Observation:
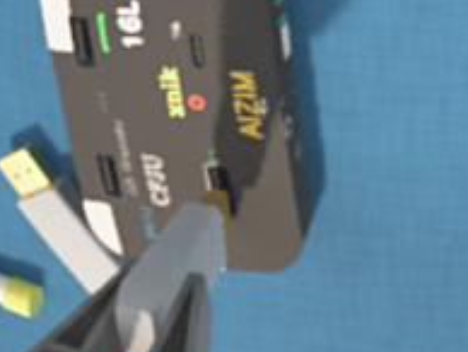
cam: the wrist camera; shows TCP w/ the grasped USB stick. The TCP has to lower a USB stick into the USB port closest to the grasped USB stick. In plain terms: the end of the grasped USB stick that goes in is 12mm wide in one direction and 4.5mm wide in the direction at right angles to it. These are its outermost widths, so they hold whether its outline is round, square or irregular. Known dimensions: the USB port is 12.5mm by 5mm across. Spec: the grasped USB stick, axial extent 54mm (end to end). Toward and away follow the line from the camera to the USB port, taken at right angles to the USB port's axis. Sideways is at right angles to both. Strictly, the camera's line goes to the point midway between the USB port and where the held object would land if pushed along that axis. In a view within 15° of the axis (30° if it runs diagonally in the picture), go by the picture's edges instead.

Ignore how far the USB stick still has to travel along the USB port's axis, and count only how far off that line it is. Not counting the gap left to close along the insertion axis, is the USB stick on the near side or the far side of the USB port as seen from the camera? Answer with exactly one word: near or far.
far
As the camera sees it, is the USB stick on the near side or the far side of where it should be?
the far side
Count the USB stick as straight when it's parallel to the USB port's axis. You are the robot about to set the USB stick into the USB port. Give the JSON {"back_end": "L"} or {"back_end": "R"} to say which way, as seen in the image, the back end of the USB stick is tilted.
{"back_end": "L"}
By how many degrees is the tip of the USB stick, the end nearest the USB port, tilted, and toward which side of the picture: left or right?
3° to the right
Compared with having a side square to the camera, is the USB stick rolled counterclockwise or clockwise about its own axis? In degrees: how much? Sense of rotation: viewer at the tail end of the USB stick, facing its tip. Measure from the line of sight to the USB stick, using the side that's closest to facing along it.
counterclockwise, 30°
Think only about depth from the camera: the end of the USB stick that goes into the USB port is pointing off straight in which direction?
Away from the camera
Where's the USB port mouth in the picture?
x=220, y=188
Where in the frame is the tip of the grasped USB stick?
x=220, y=211
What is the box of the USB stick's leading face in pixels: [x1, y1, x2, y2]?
[209, 188, 231, 233]
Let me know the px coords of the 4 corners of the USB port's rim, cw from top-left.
x=206, y=165, x=226, y=167, x=234, y=210, x=214, y=209
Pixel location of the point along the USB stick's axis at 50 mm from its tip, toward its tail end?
x=143, y=324
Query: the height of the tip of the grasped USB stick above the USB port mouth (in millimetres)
2.5 mm
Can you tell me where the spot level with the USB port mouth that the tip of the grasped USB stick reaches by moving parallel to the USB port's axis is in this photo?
x=223, y=205
